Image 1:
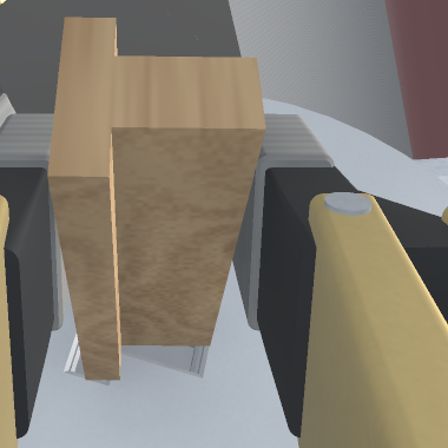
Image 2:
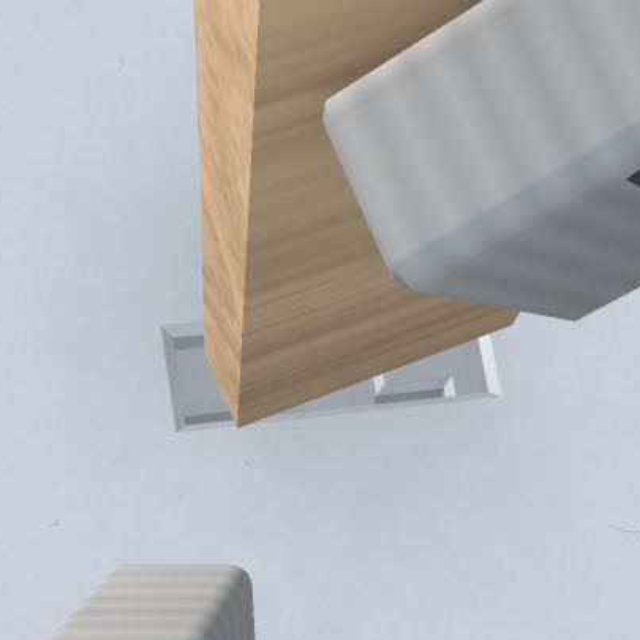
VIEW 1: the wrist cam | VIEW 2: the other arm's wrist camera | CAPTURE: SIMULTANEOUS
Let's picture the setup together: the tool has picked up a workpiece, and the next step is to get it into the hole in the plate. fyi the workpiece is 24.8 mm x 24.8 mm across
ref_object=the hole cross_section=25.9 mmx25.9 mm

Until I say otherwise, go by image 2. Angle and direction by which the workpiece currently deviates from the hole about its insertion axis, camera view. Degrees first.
14.5° counterclockwise
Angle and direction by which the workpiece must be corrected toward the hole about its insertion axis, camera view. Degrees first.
14.5° clockwise
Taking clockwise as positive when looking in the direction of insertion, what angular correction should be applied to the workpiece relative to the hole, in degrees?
14.5°
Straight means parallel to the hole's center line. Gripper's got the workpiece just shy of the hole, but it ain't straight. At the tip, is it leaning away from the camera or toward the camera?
Away
